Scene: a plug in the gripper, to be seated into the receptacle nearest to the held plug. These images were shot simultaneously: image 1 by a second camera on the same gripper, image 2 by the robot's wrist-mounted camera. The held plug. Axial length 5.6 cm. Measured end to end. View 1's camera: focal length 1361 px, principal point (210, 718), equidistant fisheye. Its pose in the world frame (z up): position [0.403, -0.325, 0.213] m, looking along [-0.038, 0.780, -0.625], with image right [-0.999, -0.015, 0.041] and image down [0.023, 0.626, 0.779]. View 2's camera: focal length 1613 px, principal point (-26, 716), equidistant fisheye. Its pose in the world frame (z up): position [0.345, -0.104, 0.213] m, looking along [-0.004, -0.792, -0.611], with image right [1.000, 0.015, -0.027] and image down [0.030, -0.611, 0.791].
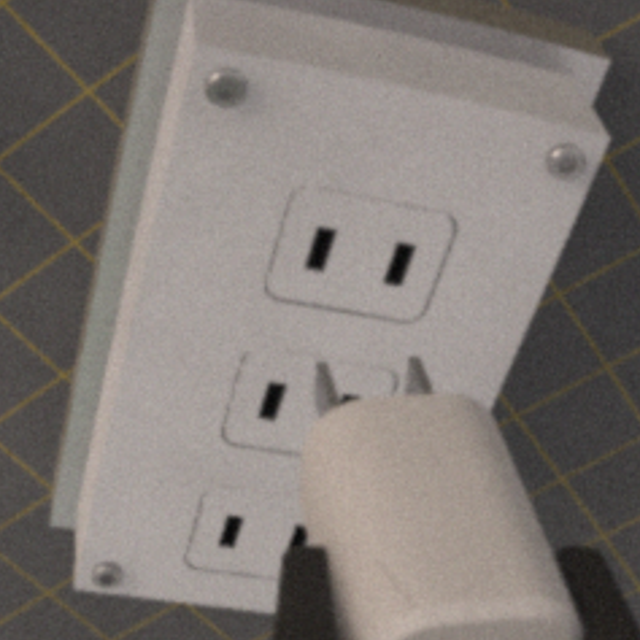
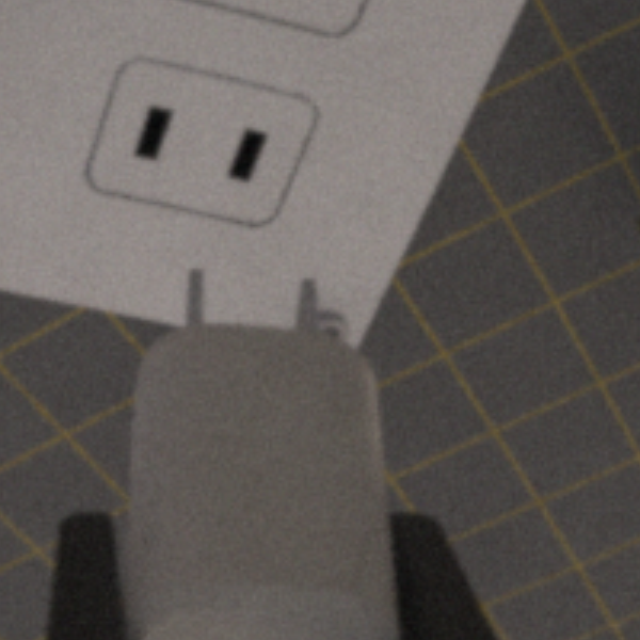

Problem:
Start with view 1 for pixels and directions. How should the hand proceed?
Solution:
Tilt the plug's rear end 5° left, pivoting on its tip. Roll it 13° clockwise, as seen from its rear end. Shift the plug 3.0 mm right and 1.1 mm away from the camera. Then push it straight in.
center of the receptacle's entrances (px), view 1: (360, 257)
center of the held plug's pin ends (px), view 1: (366, 375)
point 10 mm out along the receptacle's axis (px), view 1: (368, 292)
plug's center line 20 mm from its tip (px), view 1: (398, 468)
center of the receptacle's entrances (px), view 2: (200, 144)
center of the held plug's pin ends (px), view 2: (249, 293)
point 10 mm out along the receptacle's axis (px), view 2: (207, 186)
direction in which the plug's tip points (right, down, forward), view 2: [0.10, -0.80, 0.59]
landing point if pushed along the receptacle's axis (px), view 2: (225, 148)
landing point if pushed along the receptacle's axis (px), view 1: (339, 255)

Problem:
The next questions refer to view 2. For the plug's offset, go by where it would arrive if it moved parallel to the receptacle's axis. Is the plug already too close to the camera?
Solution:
No
